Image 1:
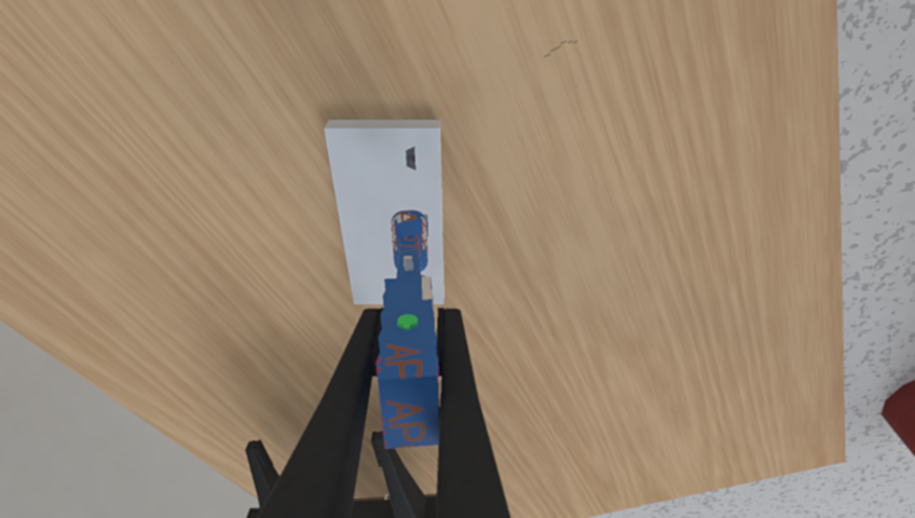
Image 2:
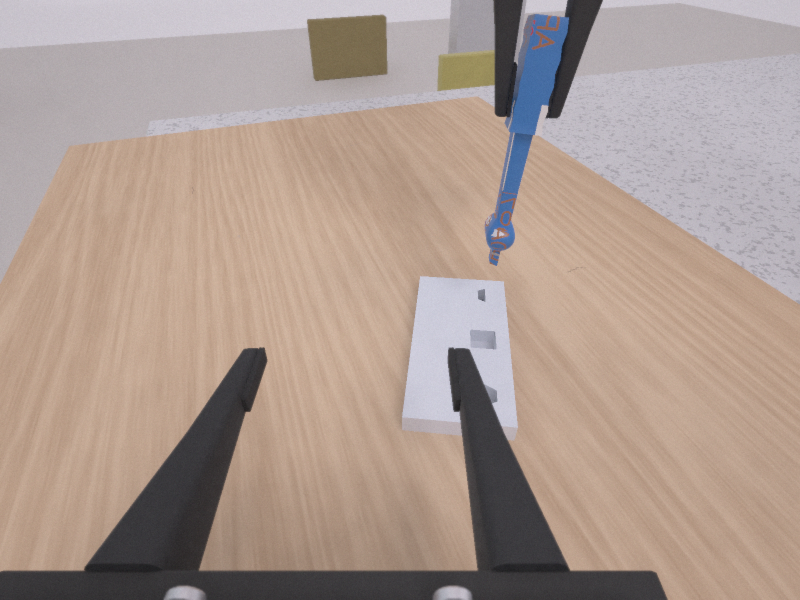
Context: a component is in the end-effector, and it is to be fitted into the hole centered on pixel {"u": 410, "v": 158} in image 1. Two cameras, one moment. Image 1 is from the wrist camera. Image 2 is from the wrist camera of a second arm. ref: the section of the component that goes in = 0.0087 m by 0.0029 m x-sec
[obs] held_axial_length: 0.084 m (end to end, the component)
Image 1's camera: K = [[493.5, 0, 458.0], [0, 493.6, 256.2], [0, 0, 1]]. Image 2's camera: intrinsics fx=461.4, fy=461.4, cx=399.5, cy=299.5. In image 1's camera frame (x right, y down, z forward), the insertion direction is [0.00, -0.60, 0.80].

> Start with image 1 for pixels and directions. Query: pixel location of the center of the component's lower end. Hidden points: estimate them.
(409, 225)
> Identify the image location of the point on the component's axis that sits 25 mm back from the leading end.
(409, 260)
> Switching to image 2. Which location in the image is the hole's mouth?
(481, 295)
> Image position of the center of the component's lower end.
(492, 261)
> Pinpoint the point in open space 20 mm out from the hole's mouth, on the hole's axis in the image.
(486, 259)
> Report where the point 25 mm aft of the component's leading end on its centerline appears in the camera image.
(506, 200)
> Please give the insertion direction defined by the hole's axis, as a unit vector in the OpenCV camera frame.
[0.01, 0.76, 0.65]
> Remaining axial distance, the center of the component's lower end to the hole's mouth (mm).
26.8 mm
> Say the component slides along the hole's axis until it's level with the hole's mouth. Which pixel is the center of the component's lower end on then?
(484, 311)
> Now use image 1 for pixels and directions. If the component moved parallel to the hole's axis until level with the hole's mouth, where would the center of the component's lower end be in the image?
(415, 185)
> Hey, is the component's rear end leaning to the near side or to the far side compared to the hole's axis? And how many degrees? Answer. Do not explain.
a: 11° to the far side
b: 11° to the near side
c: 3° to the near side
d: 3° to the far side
b
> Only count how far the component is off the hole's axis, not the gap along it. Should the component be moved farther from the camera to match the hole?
No
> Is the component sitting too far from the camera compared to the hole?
Yes
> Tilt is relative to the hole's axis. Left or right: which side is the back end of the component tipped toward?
Right
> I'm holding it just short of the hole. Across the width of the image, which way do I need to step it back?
To the left.
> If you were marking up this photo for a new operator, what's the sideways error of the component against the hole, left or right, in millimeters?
Right, 3.3 mm
